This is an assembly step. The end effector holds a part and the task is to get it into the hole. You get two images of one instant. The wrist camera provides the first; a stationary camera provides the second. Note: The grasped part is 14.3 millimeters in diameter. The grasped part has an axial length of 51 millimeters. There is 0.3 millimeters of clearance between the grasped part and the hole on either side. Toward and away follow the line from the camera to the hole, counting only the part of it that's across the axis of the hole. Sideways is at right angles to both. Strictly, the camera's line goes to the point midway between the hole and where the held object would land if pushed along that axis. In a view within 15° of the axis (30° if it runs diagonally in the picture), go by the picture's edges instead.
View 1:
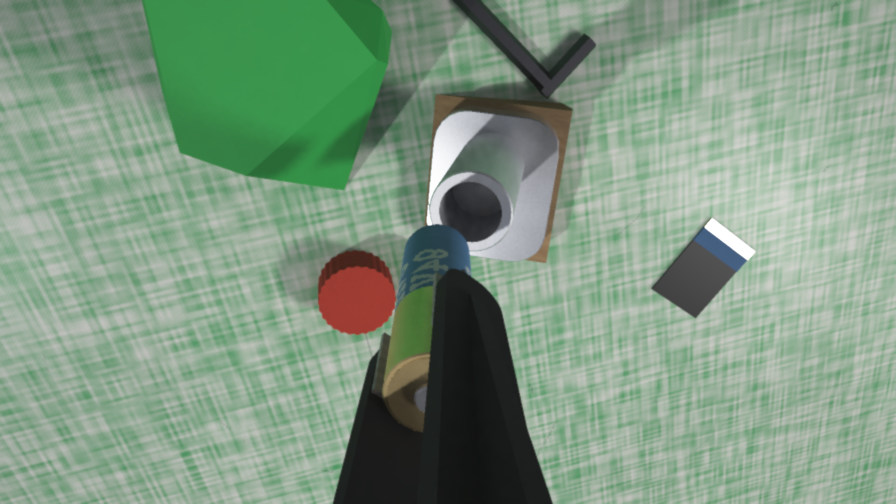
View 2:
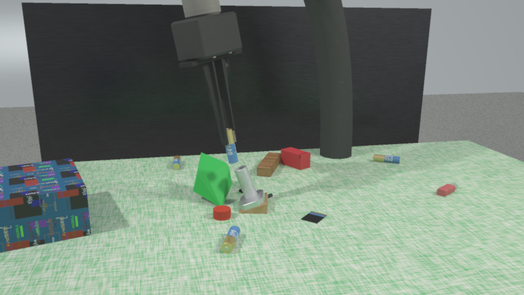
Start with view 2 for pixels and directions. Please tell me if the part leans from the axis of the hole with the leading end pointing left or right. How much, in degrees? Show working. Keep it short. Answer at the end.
Leading end at (233, 162)
50 mm back along its center line: (226, 129)
If it were straight, that would be at (221, 130)
The difference has a component of 5.8 px right
At about 0.7 px/mm, that's 5.8 / 0.7 = 8.3 mm
Its back end leans asin(8.3 / 50) = 10° that way, so its leading end points left
Final answer: Left, 10°
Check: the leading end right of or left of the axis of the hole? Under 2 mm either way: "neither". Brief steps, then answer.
Leading end at (233, 162), hole at (240, 168)
Gap along the axis ≈ 13.6 mm
Pushed straight in, it lands at (236, 170)
Its miss has a component of 4.0 px left
Scale that way ≈ 0.68 px/mm
Offset = 4.0 / 0.68 = 5.9 mm
Final answer: Left
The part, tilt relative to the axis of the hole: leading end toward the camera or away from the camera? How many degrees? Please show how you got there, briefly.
If it were straight, the part would be seen about 76° from end-on
It's seen about 73° from end-on
Its back end leans 76 - 73 = 3° toward the camera, so its leading end points away from the camera
Final answer: Away, 3°
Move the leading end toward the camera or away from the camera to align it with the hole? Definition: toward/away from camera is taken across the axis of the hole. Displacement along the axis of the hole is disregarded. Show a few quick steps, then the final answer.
View 2: leading end at (233, 162), hole at (240, 168)
View 1: leading end at (436, 253), hole at (470, 212)
Let g be the gap along the axis, d the offset away from view 2's camera, and s the offset to the right in view 2
s ≈ -6.0 mm
In view 2 it looks 11.9 mm out along the axis: 0.97 g + 0.26 d = 11.9
In view 1 it looks 11.2 mm out along the axis: 0.34 g - 0.83 d - 0.44 s = 11.2
Solving: g = 13.5 mm, d = -4.8 mm
Final answer: Away
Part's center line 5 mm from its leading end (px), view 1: (436, 263)
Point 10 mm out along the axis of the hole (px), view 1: (464, 226)
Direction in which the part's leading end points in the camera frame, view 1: [0.00, -0.42, 0.91]
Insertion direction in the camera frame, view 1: [0.17, -0.38, 0.91]
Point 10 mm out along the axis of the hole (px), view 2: (237, 162)
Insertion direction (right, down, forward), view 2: [0.34, 0.91, 0.24]
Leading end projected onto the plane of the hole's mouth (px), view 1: (447, 232)
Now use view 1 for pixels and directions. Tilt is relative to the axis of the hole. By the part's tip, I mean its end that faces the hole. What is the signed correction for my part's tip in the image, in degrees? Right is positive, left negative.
10°
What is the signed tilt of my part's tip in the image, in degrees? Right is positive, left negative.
-10°
